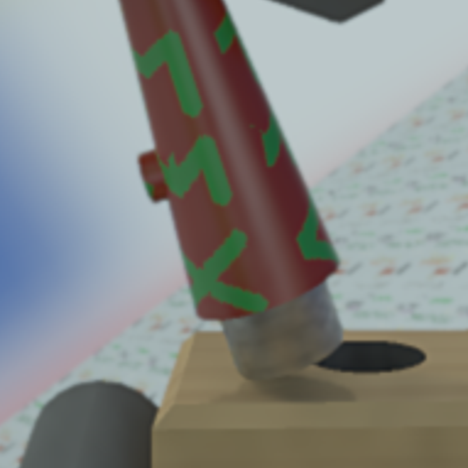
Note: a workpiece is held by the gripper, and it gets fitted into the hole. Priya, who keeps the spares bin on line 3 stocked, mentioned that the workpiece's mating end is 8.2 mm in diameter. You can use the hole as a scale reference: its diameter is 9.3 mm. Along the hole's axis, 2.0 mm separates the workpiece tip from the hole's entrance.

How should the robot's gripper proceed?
Tilt the workpiece's back end 19° to the right and 4° away from the viewer, pivoting on its leading end. Move the workpiece 6 mm to the right and 7 mm away from the viewer. Then guide it straight in.
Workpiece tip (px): [292, 354]
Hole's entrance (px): [366, 356]
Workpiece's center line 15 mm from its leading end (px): [225, 160]
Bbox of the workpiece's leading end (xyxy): [241, 329, 342, 380]
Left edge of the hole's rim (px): [305, 356]
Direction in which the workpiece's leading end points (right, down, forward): [0.32, 0.95, 0.05]
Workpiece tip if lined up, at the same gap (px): [366, 329]
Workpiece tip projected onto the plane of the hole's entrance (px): [291, 382]
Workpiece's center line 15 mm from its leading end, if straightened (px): [292, 146]
